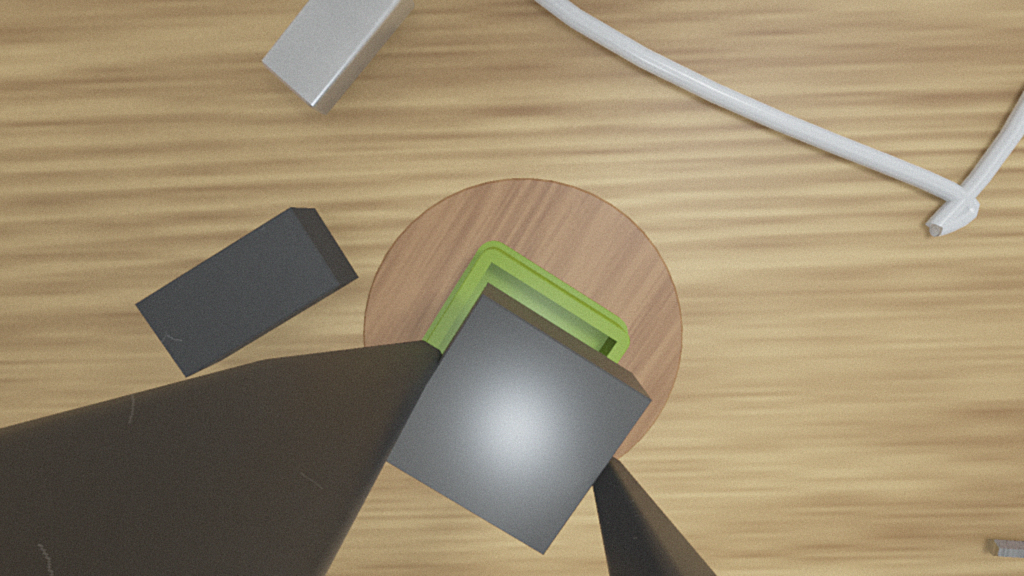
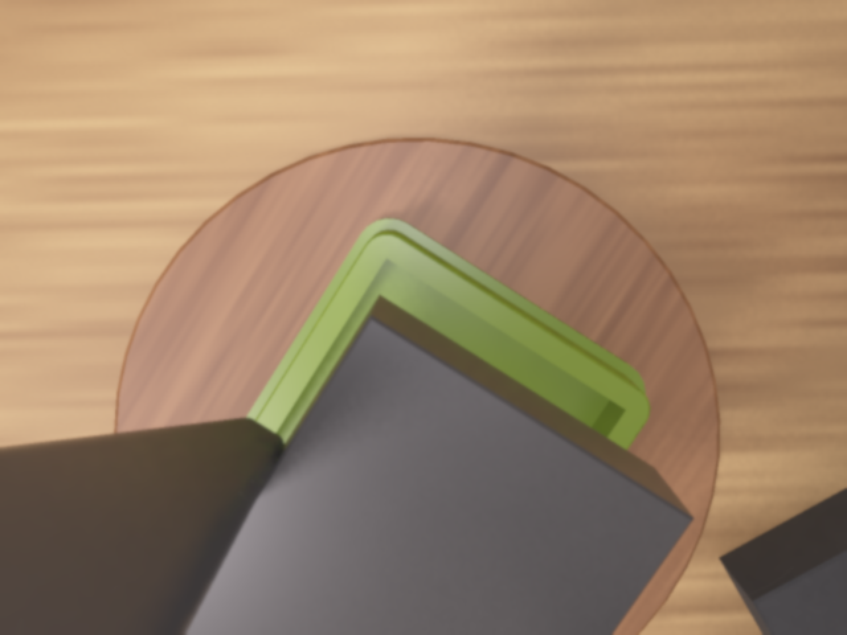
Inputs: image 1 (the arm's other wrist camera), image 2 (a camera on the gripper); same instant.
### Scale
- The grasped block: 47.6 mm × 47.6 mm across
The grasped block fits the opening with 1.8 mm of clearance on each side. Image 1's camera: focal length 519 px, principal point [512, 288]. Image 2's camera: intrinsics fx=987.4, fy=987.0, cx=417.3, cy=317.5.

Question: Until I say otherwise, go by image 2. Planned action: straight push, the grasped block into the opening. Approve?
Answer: Yes. It's lined up and straight, so guide it straight in.
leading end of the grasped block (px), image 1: [514, 397]
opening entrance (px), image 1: [514, 363]
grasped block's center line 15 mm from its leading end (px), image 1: [514, 417]
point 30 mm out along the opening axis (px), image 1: [514, 392]
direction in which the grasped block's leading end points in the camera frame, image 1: [0.01, -0.13, 0.99]
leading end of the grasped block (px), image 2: [430, 514]
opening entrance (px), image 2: [430, 451]
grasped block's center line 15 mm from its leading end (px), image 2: [430, 551]
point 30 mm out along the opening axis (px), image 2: [430, 505]
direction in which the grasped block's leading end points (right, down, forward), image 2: [0.01, -0.14, 0.99]
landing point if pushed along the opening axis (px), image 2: [429, 451]
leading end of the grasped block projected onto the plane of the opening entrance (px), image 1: [515, 363]
